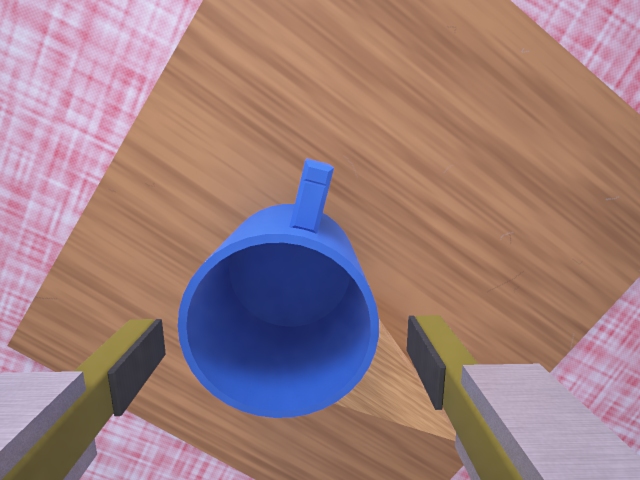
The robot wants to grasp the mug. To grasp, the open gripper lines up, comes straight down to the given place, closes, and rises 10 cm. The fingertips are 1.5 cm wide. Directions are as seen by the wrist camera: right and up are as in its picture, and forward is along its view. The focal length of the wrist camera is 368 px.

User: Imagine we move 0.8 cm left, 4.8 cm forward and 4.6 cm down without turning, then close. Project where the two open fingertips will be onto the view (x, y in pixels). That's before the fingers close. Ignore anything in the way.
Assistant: (187, 402) and (368, 398)

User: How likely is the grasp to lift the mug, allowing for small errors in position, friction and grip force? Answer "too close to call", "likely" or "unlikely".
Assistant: unlikely

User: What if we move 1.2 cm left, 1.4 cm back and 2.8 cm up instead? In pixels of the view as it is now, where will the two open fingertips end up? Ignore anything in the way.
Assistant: (113, 266) and (382, 263)

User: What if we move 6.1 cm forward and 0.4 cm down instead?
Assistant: (212, 313) and (380, 311)

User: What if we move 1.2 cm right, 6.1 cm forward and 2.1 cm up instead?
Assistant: (234, 268) and (403, 266)

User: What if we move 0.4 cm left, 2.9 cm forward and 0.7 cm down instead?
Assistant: (183, 335) and (383, 332)

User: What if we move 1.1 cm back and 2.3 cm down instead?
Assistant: (151, 409) and (414, 404)

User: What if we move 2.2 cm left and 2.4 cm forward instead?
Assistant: (138, 322) and (346, 320)

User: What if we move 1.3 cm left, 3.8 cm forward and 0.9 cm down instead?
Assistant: (170, 333) and (361, 330)

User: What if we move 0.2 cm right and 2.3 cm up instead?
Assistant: (170, 275) and (412, 272)
